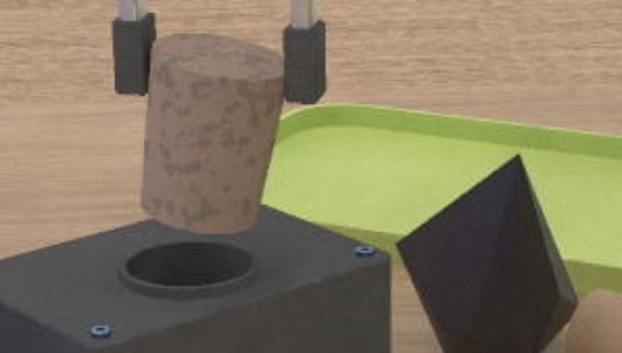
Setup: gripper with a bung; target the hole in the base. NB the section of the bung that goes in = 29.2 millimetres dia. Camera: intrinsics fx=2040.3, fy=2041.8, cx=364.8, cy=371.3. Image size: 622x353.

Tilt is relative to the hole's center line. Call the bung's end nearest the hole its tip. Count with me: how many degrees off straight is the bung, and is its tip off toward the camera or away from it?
3 degrees, away from the camera.
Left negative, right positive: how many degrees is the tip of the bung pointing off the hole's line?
-10°
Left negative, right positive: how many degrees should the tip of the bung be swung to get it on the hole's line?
10°
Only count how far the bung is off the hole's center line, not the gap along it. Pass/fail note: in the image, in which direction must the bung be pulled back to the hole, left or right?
Left
